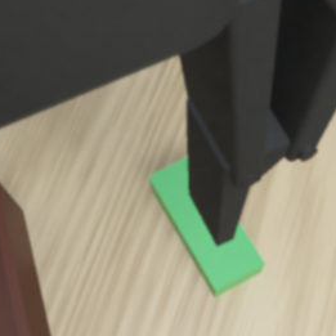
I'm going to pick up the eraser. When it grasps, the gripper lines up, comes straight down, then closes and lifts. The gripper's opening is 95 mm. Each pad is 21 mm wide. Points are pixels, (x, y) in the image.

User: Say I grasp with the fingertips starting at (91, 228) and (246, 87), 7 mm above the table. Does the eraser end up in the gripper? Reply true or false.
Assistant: false
